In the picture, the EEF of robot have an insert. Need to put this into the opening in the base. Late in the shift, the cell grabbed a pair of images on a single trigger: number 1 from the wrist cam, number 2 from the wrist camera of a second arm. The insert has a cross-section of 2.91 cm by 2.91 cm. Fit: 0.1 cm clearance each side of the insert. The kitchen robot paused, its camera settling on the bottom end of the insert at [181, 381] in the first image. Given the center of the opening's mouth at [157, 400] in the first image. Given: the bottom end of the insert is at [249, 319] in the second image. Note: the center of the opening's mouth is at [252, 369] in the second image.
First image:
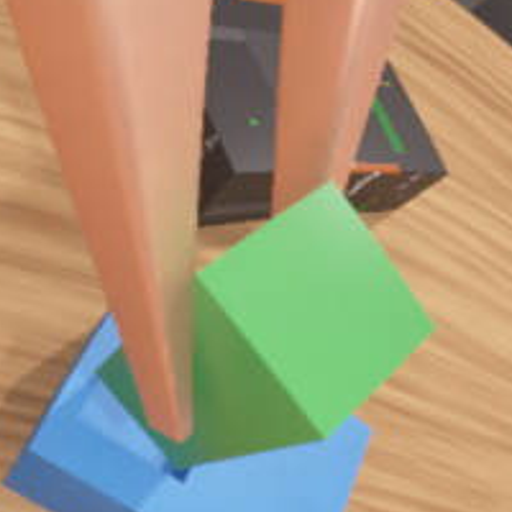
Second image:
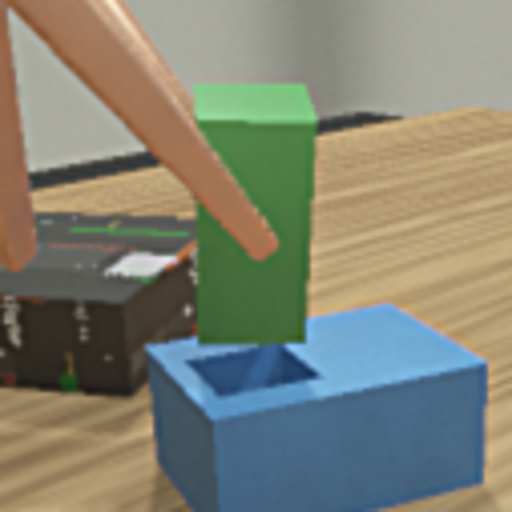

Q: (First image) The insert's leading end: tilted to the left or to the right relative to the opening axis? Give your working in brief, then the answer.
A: Leading end at [181, 381]
50 mm back along its center line: [285, 323]
If it were straight, that would be at [305, 285]
The difference has a component of 18.3 px to the left
At about 5.31 px/mm, that's 18.3 / 5.31 = 3.4 mm
Its tail end leans asin(3.4 / 50) = 4° that way, so its leading end points to the right
So: Right
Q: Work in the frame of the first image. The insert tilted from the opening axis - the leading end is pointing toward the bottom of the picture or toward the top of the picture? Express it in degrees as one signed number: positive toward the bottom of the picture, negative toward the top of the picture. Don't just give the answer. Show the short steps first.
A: Leading end at [181, 381]
50 mm back along its center line: [285, 323]
If it were straight, that would be at [305, 285]
The difference has a component of 42.1 px toward the bottom of the picture
At about 5.18 px/mm, that's 42.1 / 5.18 = 8.1 mm
Its tail end leans asin(8.1 / 50) = 9° that way, so its leading end points toward the top of the picture
So: -9
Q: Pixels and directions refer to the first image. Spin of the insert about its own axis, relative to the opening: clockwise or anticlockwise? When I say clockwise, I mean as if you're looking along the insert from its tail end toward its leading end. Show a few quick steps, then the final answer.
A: Across its leading end, its midline runs from [141, 332] to [220, 428]
Matched to the opening, that would run from [128, 346] to [231, 414]
So it's rolled about 18° clockwise
So: Clockwise
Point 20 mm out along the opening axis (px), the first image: [192, 373]
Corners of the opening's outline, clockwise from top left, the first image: [134, 321], [230, 386], [183, 484], [76, 418]
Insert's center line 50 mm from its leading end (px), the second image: [252, 151]
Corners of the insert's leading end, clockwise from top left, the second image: [195, 295], [295, 294], [306, 344], [198, 346]
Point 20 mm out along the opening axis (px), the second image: [248, 303]
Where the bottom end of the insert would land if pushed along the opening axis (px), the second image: [251, 370]
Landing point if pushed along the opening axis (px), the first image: [155, 401]
